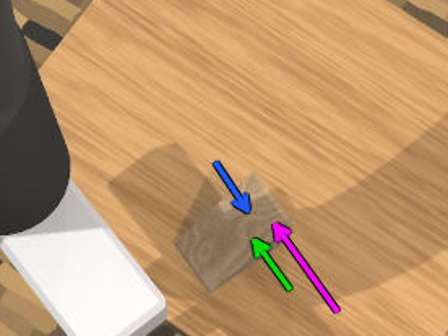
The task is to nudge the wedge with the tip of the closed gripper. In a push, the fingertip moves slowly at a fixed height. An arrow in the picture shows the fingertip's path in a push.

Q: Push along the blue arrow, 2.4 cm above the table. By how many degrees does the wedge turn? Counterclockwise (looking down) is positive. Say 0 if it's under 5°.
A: -21

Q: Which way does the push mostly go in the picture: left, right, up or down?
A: down

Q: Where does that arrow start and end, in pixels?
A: From (216, 163) to (247, 210)
